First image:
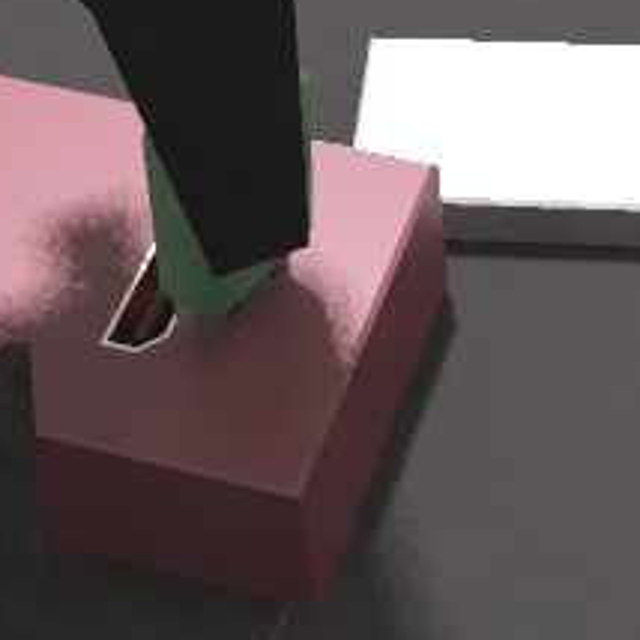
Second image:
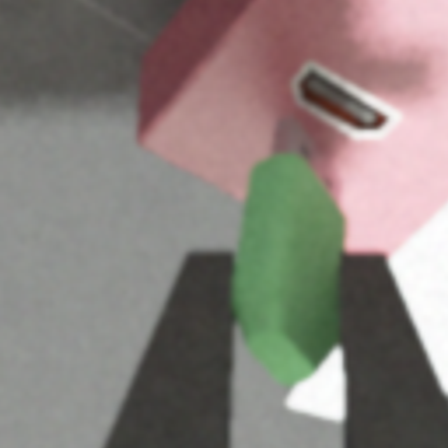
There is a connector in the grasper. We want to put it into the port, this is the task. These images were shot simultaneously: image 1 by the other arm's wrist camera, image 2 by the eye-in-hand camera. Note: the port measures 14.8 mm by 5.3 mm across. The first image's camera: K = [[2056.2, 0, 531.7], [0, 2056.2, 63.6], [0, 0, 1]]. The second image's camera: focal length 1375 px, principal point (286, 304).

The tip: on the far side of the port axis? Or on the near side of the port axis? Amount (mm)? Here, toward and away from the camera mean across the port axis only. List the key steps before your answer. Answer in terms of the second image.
The second image: tip at (305, 152), port at (342, 104)
The first image: tip at (241, 300), port at (159, 291)
Let g be the gap along the axis, d the offset away from the second image's camera, and s the offset to the right in the second image
s ≈ -5.7 mm
In the second image it looks 6.1 mm out along the axis: 0.6 g + 0.8 d + 0.02 s = 6.1
In the first image it looks 7.8 mm across the axis (right is positive): 0.99 d - 0.14 s = 7.8
Solving: g = 0.9 mm, d = 7.1 mm
So: far side, 7.1 mm
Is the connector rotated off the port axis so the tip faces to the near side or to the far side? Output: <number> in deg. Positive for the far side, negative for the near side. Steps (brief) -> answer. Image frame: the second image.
Tip at (305, 152)
30 mm back along its center line: (286, 309)
If it were straight, that would be at (314, 302)
The difference has a component of 6.3 px to the far side
At about 5.55 px/mm, that's 6.3 / 5.55 = 1.1 mm
Its rear end leans asin(1.1 / 30) = 2° that way, so its tip points to the near side
So: -2
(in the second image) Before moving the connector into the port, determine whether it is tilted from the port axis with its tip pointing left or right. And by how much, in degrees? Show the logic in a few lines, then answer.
Tip at (305, 152)
30 mm back along its center line: (286, 309)
If it were straight, that would be at (314, 302)
The difference has a component of 28.1 px left
At about 7.89 px/mm, that's 28.1 / 7.89 = 3.6 mm
Its rear end leans asin(3.6 / 30) = 7° that way, so its tip points right
So: right, 7 deg
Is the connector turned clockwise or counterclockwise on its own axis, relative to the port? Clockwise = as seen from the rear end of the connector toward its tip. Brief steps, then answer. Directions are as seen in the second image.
Across its tip, its midline runs from (291, 157) to (318, 146)
Matched to the port, that would run from (295, 161) to (314, 143)
So it's rolled about 22° clockwise
So: clockwise
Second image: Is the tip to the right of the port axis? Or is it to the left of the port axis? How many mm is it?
left, 5.7 mm
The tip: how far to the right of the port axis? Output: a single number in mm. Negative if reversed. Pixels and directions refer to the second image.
-5.7
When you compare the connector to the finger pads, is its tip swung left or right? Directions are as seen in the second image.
right
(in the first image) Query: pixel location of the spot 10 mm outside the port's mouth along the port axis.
(145, 229)
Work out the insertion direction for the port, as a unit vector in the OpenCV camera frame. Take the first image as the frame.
[0.01, 0.70, 0.71]
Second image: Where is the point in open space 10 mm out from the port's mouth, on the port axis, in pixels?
(346, 150)
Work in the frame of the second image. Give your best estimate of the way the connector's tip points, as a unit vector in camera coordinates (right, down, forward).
[0.09, -0.74, 0.67]
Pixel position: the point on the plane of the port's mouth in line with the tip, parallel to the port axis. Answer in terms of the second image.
(304, 148)
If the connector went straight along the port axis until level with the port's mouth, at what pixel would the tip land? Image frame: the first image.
(242, 306)
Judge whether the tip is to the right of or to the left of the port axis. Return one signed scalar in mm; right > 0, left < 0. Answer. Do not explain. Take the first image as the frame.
7.9
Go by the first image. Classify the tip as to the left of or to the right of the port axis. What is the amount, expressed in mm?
right, 7.9 mm
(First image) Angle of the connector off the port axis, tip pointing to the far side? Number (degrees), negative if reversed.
6
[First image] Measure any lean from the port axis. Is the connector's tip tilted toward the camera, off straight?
No.
